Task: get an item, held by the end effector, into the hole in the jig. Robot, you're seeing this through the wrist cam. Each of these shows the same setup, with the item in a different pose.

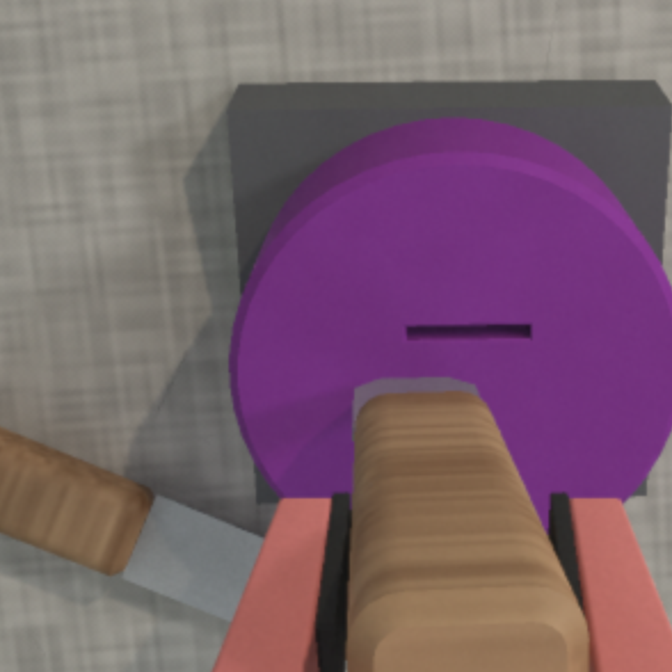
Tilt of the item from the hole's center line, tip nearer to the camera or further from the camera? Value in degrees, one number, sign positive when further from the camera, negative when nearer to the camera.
+11
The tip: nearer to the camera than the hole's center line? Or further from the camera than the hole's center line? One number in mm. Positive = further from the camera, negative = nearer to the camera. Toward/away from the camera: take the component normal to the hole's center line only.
+6.4
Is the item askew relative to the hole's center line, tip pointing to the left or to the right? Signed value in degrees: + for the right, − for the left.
-3
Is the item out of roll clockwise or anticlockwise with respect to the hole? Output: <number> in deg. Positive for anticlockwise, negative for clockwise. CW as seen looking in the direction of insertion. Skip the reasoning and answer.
0
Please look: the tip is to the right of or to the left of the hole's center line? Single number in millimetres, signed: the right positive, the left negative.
-9.9
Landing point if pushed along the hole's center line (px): (412, 372)

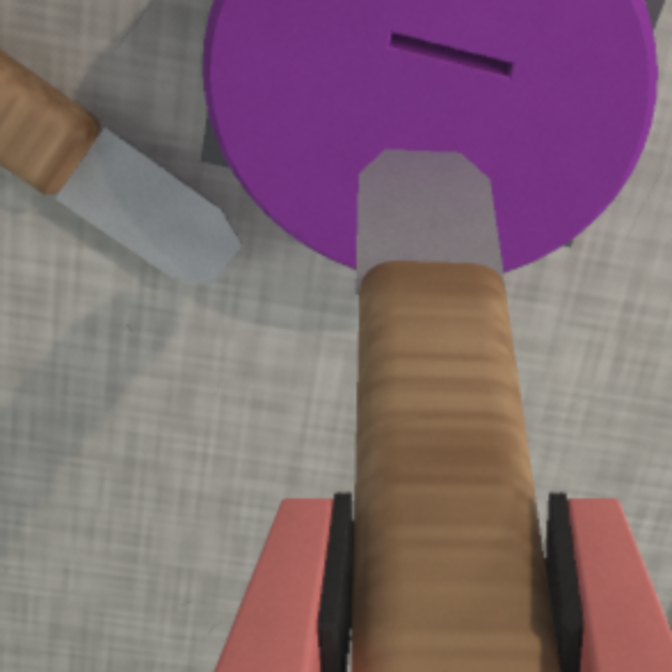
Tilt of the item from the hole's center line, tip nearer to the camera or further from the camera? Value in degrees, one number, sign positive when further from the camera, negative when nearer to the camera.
-2
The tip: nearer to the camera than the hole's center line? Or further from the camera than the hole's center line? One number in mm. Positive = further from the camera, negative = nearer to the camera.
+5.5
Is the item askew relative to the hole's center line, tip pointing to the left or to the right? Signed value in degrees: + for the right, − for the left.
-4
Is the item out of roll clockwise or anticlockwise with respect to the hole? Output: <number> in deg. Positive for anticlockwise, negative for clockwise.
+10
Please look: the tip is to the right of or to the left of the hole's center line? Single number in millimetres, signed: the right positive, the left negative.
-3.3
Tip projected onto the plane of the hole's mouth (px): (428, 84)
